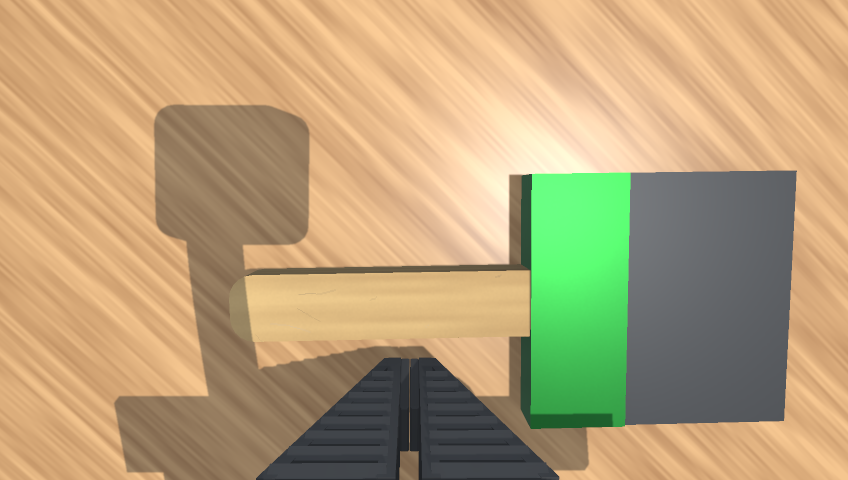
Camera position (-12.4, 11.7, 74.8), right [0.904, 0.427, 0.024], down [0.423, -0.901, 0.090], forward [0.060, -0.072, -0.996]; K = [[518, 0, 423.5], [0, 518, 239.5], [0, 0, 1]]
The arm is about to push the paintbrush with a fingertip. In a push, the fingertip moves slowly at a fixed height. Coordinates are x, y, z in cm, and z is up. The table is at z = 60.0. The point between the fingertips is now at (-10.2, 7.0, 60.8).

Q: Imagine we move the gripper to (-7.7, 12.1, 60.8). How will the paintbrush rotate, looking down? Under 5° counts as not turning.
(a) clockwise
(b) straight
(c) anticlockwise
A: a

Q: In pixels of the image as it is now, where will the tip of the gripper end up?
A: (572, 251)

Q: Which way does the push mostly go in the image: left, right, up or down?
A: right
